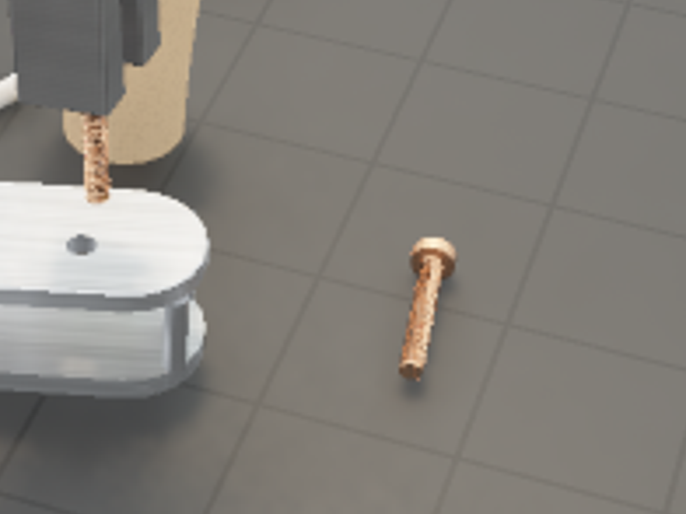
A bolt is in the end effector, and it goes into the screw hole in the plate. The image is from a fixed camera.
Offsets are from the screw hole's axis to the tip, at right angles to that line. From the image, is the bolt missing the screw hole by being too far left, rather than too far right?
No
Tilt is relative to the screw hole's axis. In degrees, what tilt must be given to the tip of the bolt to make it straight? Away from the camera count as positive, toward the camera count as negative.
+9°
